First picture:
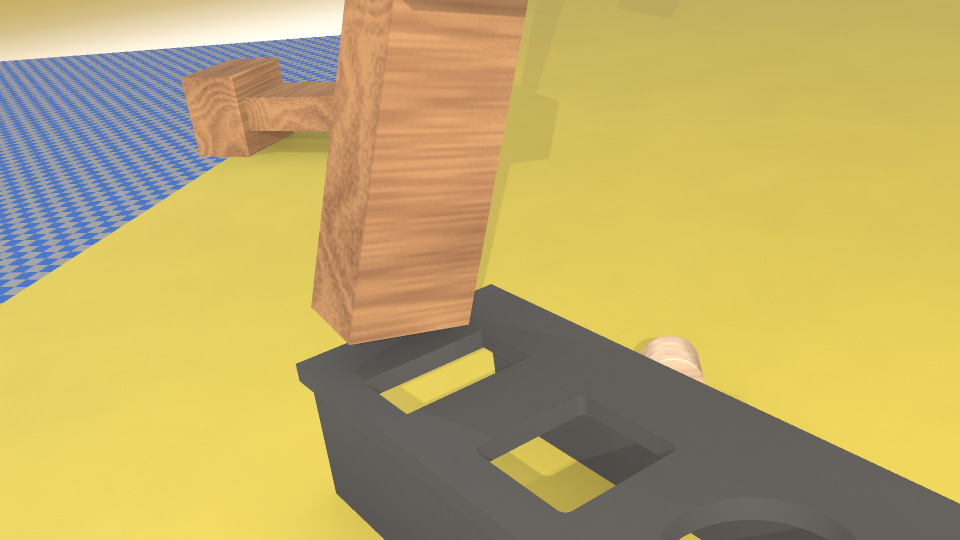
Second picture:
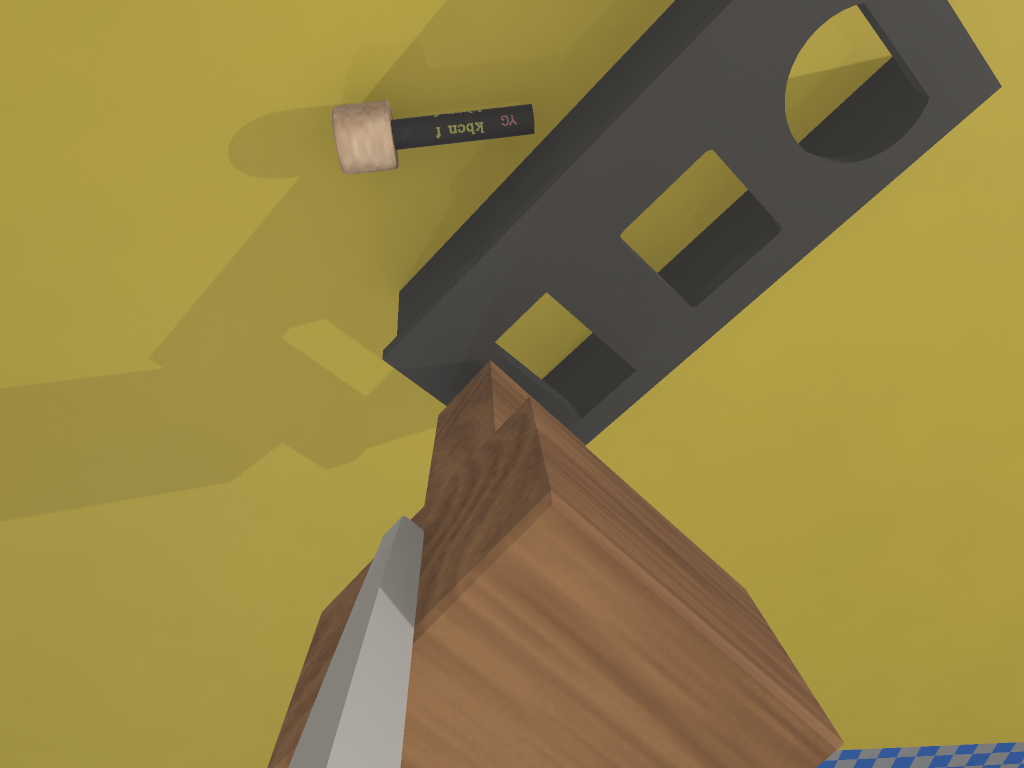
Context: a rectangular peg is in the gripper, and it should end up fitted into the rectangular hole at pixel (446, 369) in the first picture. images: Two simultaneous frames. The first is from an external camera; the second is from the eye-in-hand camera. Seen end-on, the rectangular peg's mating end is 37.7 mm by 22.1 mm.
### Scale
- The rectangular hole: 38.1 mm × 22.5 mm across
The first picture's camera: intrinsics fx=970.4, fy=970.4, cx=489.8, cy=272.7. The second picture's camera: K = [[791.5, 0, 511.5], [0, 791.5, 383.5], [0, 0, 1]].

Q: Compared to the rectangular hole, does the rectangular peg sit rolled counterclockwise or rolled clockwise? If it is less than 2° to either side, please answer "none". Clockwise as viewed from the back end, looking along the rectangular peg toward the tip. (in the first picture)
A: none
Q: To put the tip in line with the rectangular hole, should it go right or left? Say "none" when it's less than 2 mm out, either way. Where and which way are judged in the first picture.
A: Right
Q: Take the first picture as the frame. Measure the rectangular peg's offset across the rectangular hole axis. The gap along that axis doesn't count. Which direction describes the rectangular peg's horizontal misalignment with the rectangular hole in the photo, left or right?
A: Left
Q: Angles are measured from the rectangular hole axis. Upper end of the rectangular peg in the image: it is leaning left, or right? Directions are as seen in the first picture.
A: right
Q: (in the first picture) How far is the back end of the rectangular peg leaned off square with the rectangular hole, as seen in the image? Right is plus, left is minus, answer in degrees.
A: 16°
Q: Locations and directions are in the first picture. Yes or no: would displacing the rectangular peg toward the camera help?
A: Yes
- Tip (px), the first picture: (390, 315)
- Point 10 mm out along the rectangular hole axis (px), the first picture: (441, 335)
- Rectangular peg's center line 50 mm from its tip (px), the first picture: (416, 142)
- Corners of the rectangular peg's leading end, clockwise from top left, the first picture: (311, 307), (426, 290), (468, 324), (349, 345)
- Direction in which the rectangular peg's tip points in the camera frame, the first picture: [-0.17, 0.90, 0.40]
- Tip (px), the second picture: (512, 429)
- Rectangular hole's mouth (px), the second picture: (564, 358)
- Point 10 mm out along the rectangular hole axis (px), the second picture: (570, 376)
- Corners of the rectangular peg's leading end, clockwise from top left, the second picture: (490, 359), (584, 444), (533, 496), (438, 415)
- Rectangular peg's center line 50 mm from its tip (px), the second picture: (521, 498)
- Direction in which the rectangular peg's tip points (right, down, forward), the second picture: [-0.04, -0.26, 0.96]
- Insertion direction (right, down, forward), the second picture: [-0.10, -0.52, 0.85]
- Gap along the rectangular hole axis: 8.0 mm
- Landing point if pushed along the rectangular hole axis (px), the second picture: (509, 414)
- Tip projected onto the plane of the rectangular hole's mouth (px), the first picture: (395, 341)
